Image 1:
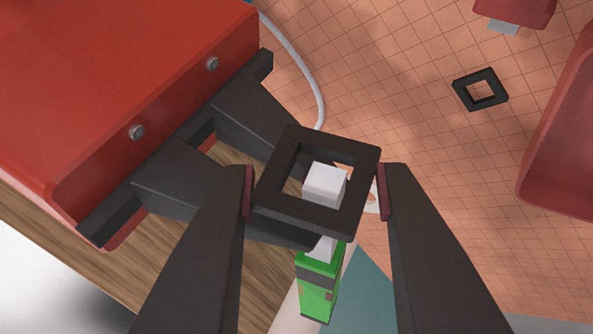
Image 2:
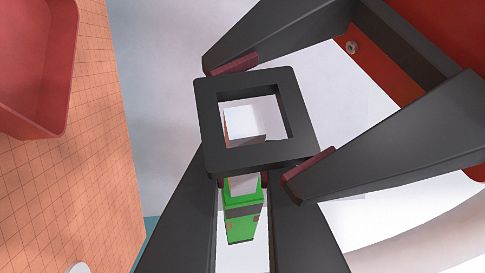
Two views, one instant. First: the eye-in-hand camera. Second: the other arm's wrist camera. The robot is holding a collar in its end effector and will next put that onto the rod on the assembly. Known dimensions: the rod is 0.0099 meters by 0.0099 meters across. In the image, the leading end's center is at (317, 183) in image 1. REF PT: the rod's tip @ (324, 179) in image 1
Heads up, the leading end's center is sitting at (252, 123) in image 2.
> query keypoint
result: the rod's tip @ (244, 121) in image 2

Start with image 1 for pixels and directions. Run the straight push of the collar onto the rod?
Yes. It's lined up and straight, so push it straight on.

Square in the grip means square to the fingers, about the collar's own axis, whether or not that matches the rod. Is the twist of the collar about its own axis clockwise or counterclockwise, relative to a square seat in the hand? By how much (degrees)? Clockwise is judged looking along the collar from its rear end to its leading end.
20° clockwise
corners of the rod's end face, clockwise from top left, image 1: (313, 160), (347, 170), (336, 200), (301, 189)
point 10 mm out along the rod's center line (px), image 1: (325, 158)
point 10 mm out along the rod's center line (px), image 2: (245, 99)
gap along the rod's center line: 0.3 mm
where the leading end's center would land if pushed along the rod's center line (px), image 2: (252, 124)
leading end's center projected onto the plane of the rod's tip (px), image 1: (317, 184)
